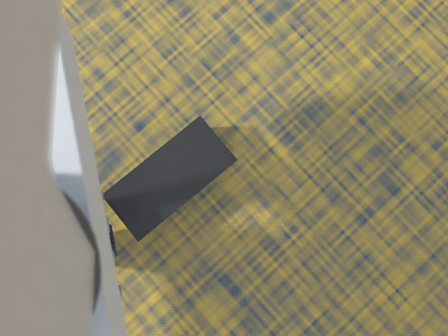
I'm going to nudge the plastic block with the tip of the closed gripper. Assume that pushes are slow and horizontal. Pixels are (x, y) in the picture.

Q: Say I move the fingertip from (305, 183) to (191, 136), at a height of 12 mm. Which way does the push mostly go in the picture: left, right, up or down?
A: left

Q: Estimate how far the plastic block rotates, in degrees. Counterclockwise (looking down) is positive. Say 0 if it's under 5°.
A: 33
